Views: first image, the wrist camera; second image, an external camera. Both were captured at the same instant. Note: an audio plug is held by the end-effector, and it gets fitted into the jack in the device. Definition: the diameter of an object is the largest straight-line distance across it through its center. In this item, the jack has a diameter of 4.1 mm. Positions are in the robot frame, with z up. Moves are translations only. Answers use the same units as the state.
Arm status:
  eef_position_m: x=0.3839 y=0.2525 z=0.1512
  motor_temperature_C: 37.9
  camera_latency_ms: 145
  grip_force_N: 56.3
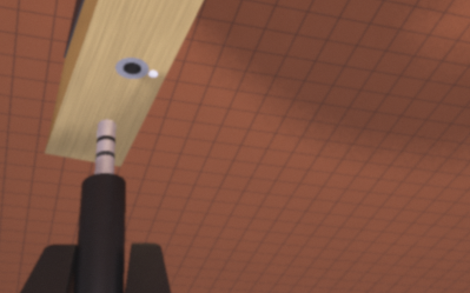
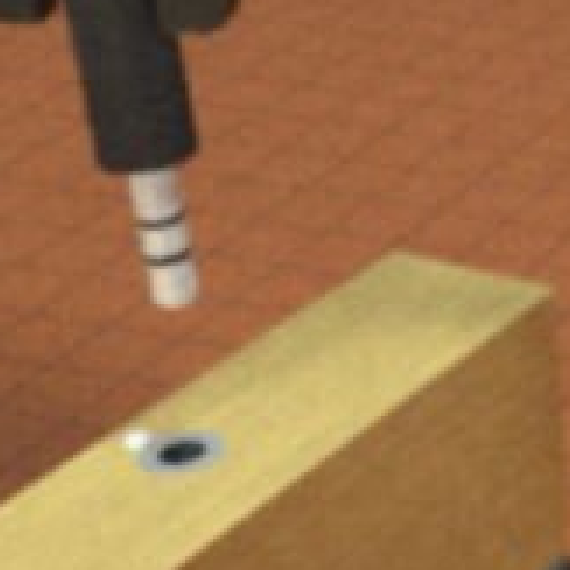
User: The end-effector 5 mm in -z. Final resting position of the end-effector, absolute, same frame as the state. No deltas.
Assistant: x=0.3839 y=0.2525 z=0.1462
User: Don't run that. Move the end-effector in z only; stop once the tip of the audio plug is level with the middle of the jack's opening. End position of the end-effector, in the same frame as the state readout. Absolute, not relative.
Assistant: x=0.3839 y=0.2525 z=0.1330
